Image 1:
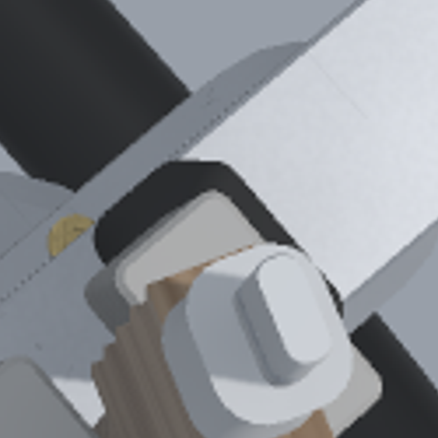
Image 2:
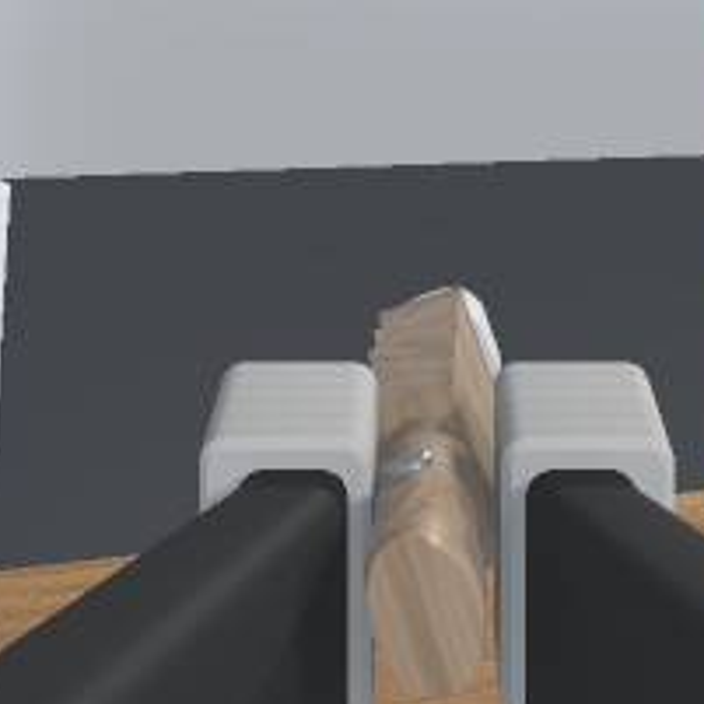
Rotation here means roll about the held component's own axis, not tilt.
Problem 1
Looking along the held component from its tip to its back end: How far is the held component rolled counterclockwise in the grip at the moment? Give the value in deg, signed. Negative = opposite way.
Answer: -19.3
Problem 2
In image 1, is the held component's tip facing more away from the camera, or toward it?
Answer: toward
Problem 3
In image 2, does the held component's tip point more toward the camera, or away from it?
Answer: away
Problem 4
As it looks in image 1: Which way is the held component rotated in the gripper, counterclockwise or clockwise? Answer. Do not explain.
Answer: clockwise
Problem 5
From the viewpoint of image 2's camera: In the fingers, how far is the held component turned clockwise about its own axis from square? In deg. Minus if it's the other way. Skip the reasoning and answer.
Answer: -19.3
